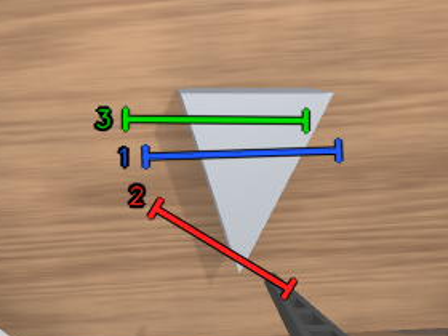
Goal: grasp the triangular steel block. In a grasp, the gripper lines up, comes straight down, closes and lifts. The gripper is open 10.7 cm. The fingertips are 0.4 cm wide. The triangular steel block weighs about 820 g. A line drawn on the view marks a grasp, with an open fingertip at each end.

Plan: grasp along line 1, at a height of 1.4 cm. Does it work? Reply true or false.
true
